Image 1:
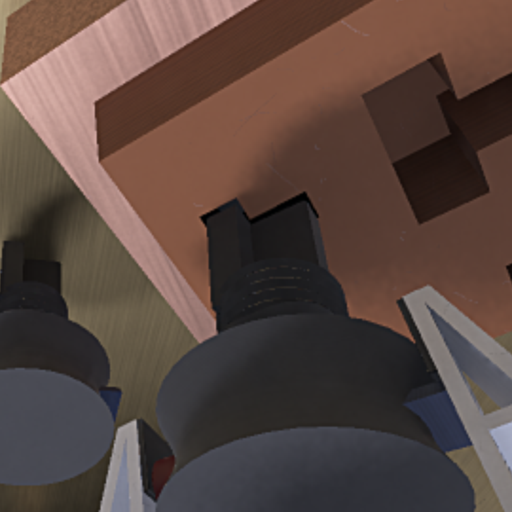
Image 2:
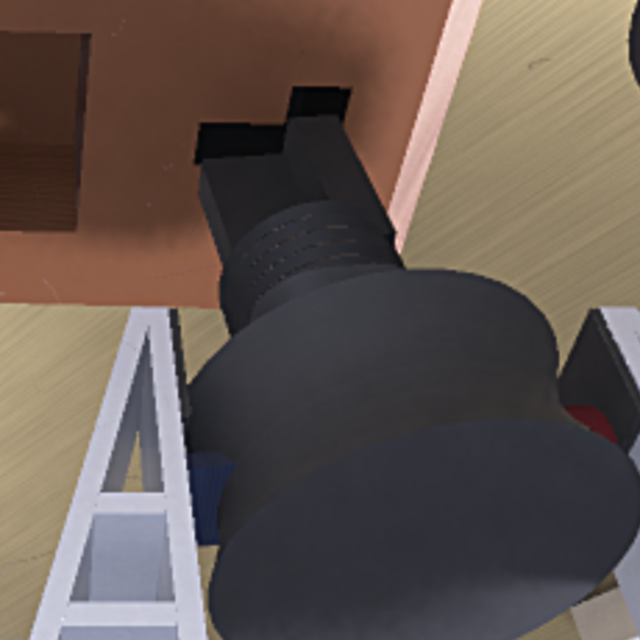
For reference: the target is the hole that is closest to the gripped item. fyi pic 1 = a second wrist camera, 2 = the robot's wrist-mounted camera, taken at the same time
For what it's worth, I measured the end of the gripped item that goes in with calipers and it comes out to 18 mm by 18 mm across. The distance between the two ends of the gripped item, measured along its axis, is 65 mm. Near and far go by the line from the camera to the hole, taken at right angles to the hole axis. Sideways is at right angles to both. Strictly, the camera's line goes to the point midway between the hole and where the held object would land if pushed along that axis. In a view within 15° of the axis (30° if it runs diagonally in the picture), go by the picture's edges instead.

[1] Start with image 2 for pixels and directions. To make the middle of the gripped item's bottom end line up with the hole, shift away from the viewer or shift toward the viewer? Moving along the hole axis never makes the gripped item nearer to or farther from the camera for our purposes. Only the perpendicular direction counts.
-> Toward
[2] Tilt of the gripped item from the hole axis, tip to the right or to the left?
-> Left
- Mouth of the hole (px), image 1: (265, 227)
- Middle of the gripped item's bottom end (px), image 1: (268, 228)
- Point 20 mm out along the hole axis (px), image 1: (286, 291)
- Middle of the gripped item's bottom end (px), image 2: (261, 170)
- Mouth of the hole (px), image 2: (267, 145)
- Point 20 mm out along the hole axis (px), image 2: (288, 238)
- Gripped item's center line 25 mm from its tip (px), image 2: (311, 291)
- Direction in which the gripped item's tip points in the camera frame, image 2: [-0.11, -0.69, 0.72]
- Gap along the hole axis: 3 mm
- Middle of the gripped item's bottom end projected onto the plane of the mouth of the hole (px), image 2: (258, 156)
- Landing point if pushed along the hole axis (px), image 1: (265, 218)
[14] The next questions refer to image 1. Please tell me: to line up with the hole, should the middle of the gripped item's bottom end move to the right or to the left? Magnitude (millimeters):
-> 1 mm left
